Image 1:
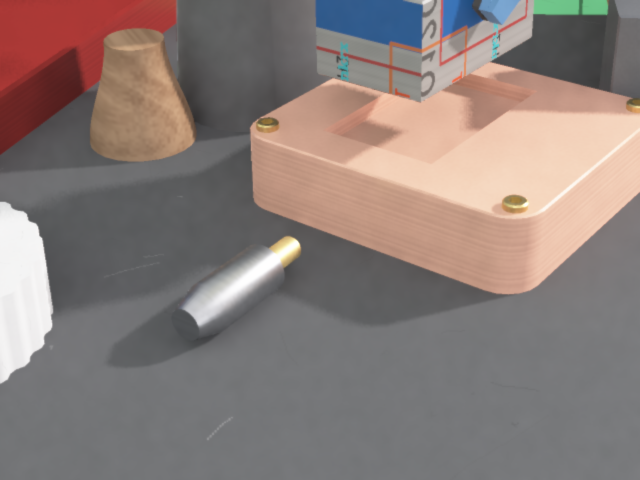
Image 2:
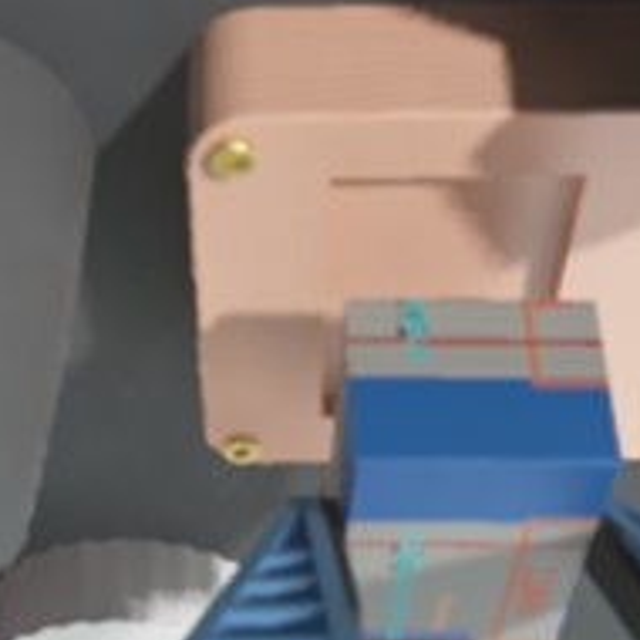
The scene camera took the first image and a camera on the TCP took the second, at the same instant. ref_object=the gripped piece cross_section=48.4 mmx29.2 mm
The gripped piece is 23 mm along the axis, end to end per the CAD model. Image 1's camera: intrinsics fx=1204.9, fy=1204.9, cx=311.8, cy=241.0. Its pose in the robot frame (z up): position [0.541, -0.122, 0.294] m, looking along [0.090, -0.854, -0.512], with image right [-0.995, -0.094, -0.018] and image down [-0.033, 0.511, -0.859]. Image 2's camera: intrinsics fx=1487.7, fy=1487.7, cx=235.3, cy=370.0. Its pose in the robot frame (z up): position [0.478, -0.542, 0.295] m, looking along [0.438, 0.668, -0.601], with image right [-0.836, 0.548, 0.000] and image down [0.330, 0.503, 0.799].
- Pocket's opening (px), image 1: (433, 110)
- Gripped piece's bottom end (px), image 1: (427, 56)
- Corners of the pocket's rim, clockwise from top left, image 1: (323, 130), (434, 64), (537, 91), (431, 164)
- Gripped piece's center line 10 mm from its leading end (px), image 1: (428, 16)
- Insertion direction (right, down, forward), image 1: [0.02, 0.86, 0.51]
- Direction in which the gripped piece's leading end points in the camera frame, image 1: [0.03, 0.86, 0.50]
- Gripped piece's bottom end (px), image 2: (446, 416)
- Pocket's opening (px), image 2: (440, 308)
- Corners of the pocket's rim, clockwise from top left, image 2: (330, 178), (587, 174), (530, 415), (320, 417)
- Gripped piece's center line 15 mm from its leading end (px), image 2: (455, 515)
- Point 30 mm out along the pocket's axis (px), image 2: (461, 498)
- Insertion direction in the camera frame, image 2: [0.00, -0.80, 0.60]
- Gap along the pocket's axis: 15.3 mm
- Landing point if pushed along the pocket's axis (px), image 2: (437, 323)
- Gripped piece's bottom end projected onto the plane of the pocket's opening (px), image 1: (425, 114)
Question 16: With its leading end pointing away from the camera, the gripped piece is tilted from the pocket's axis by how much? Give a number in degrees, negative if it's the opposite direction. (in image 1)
-0.4
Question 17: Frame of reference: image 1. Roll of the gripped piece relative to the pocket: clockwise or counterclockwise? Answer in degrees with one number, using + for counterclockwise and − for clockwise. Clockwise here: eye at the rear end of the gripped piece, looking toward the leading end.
-1.3
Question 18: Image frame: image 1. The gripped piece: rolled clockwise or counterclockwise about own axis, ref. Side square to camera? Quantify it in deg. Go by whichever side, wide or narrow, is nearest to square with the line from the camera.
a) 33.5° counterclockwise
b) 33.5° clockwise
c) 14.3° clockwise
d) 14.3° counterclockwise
b
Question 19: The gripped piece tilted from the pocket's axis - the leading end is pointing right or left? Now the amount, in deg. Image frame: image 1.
Right, 0.6°
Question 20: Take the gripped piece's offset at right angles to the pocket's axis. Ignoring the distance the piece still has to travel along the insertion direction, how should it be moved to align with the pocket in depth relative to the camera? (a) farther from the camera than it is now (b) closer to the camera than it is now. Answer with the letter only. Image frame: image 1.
a
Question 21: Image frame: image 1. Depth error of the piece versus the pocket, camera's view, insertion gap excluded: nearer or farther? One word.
nearer
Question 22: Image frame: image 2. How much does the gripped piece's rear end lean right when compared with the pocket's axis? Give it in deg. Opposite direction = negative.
-0.7
